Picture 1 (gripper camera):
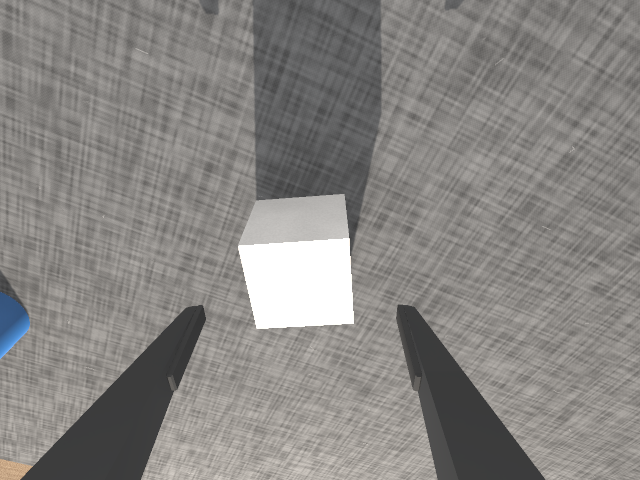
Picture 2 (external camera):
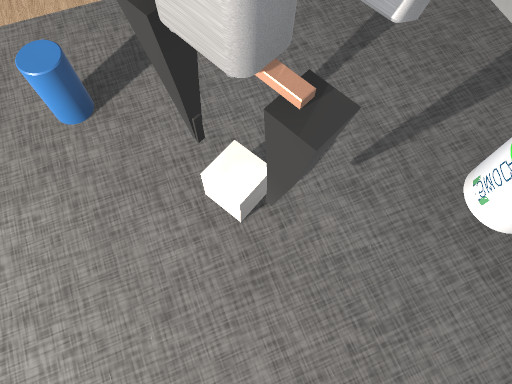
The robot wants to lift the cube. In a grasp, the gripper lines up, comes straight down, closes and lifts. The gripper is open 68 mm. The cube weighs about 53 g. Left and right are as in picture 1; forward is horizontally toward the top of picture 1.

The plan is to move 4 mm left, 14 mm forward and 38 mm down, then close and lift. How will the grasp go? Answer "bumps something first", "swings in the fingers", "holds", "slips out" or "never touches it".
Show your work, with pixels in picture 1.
Open fingertips: (216, 227) and (376, 225)
Their height above the table: 11 mm
Way in: clear.
The fingers overlap it by 28 mm from their tips.
Width at the pads: 38 mm
Once gripped, the pads press on it about 5° from head-on.
Weight: about 53 g
Center of mass: (302, 258), 11 mm horizontally from the middle of where it's gripped
The pads can hold that.
Answer: holds

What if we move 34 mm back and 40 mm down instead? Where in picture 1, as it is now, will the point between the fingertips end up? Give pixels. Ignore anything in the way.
(307, 311)

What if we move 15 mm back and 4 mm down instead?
(301, 333)
